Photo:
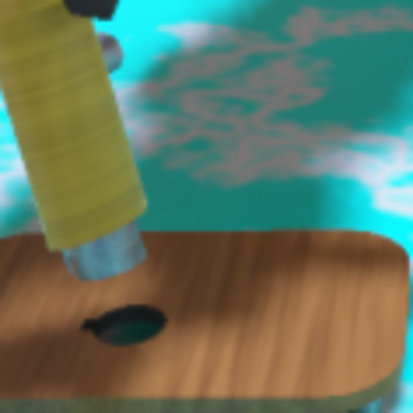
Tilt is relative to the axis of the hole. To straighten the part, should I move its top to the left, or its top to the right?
Top to the right
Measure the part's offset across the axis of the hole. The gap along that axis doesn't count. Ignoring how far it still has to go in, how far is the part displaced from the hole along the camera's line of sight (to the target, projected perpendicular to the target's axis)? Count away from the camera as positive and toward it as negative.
-1.9 mm
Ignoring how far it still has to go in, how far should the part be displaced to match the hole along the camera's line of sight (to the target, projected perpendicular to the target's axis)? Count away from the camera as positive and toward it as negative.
+1.9 mm
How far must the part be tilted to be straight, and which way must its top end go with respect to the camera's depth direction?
15 degrees, top end toward the camera
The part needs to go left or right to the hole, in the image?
Right
